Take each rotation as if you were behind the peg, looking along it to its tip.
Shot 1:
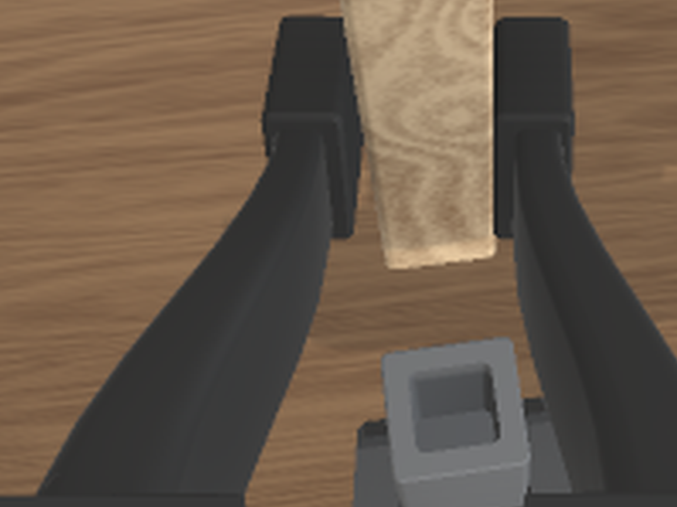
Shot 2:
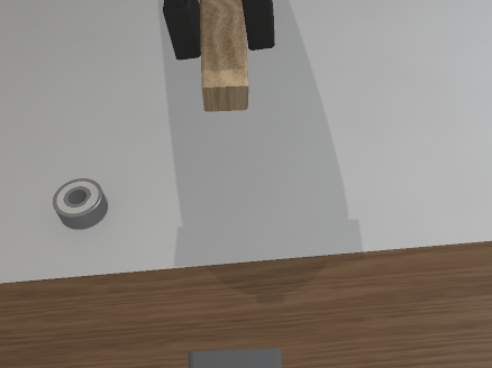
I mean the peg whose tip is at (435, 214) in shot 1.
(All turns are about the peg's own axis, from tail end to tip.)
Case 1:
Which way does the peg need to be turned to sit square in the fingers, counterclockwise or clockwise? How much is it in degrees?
8 degrees clockwise
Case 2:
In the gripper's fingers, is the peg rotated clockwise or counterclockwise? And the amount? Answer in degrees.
8 degrees counterclockwise
